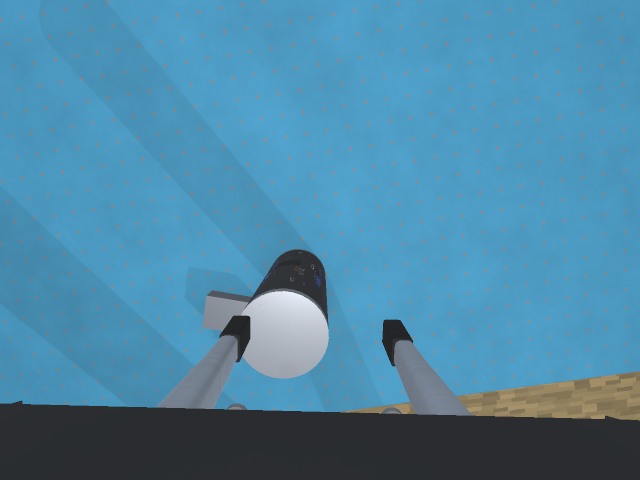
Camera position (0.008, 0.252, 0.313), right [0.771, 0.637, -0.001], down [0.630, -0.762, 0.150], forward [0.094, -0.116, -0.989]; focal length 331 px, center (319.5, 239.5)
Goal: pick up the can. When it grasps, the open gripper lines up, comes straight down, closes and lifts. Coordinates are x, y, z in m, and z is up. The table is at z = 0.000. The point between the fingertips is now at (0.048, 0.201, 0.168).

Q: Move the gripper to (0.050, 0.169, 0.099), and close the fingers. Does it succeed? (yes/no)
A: yes

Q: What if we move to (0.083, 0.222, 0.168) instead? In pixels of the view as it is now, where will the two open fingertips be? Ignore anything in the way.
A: (336, 341) and (467, 344)

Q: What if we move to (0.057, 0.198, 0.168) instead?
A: (261, 345) and (392, 348)
